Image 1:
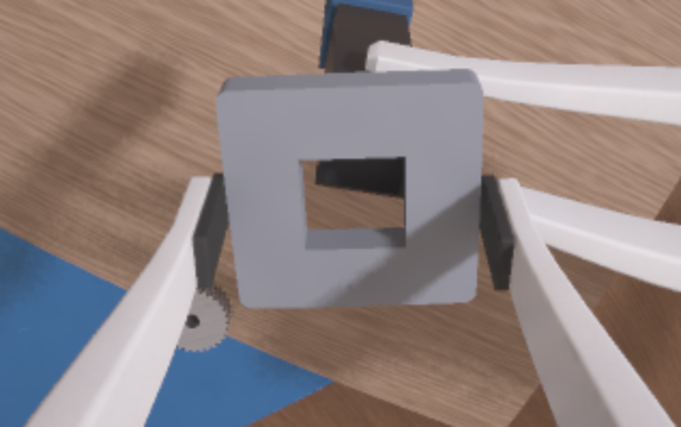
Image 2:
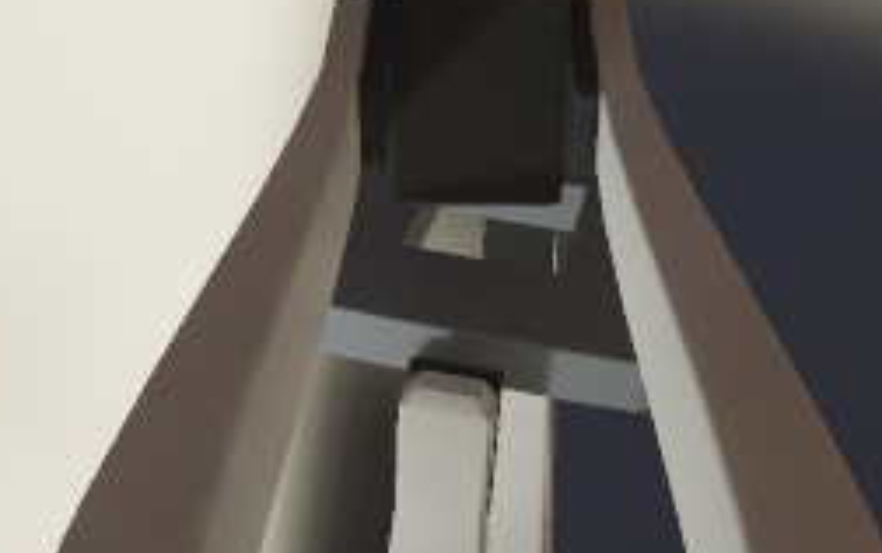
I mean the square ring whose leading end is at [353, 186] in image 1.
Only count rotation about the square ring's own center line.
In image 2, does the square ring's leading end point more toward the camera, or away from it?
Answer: Toward
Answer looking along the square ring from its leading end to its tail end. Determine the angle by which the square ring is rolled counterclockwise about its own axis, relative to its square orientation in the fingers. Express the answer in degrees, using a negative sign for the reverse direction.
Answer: -2.4
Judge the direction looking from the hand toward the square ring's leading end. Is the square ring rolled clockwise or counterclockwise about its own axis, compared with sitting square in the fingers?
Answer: Counterclockwise
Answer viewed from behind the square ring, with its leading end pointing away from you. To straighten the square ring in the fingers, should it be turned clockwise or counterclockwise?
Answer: Clockwise
